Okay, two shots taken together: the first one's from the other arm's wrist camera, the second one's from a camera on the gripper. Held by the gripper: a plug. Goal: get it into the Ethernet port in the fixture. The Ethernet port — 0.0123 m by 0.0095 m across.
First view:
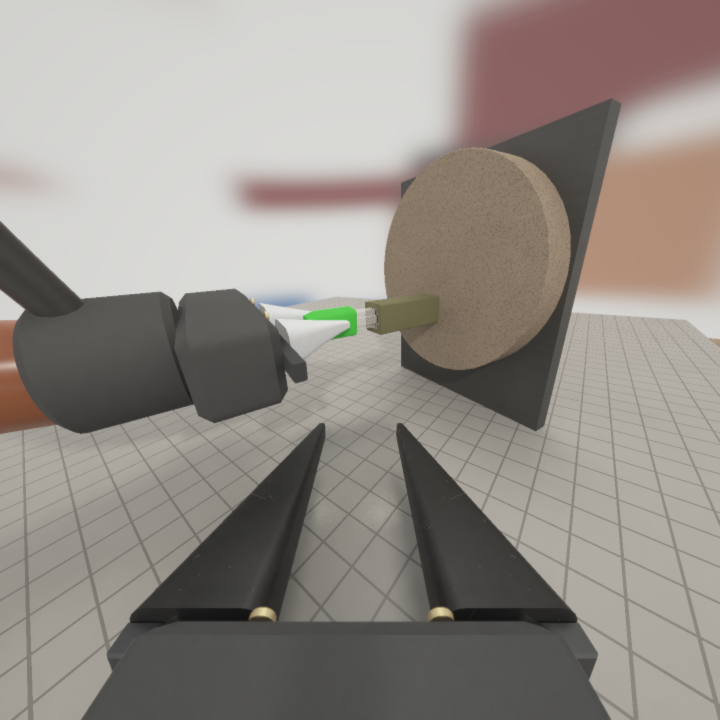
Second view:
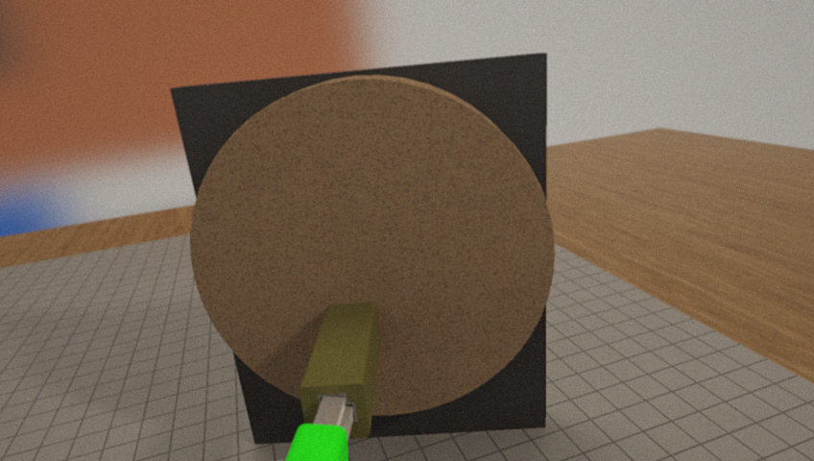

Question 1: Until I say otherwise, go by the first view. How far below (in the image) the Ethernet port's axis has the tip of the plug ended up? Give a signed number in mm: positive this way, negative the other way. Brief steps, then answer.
Tip at (372, 317), Ethernet port at (373, 318)
Gap along the axis ≈ 0.4 mm
Pushed straight in, it lands at (373, 317)
Its miss has a component of 0.9 px toward the top of the picture
Scale that way ≈ 1.5 px/mm
Offset = 0.9 / 1.5 = 0.6 mm
So: -0.6
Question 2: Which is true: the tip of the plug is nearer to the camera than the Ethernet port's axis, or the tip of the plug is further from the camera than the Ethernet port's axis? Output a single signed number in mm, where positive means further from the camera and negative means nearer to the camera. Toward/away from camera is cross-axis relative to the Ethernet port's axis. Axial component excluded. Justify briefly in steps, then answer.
The first view: tip at (372, 317), Ethernet port at (373, 318)
The second view: tip at (335, 411), Ethernet port at (334, 412)
Let g be the gap along the axis, d the offset away from the first view's camera, and s the offset downward in the first view
s ≈ -0.6 mm
In the first view it looks 0.1 mm out along the axis: 0.85 g + 0.52 d = 0.1
In the second view it looks 0.0 mm across the axis (right is positive): -0.84 d + 0.54 s = 0.0
Solving: g = 0.4 mm, d = -0.4 mm
So: -0.4
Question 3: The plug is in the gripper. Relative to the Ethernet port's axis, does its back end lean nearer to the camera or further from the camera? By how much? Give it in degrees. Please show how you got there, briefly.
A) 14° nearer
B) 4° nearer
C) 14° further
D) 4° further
If it were straight, the plug would be seen about 58° from end-on
It's seen about 62° from end-on
Its back end leans 62 - 58 = 4° further from the camera, so its tip points nearer to the camera
So: D
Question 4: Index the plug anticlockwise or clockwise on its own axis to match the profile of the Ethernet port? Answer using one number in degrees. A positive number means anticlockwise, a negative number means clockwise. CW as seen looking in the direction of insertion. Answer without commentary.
5
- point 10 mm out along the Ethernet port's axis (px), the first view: (360, 320)
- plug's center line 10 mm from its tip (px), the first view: (359, 319)
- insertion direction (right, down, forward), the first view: [0.85, -0.23, 0.47]
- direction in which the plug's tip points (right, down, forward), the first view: [0.88, -0.21, 0.42]
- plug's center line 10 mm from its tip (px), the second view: (327, 435)
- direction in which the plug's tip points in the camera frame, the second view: [0.08, -0.35, 0.94]
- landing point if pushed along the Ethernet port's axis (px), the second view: (335, 411)
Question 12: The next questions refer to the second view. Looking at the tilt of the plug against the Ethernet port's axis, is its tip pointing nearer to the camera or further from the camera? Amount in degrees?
1° nearer
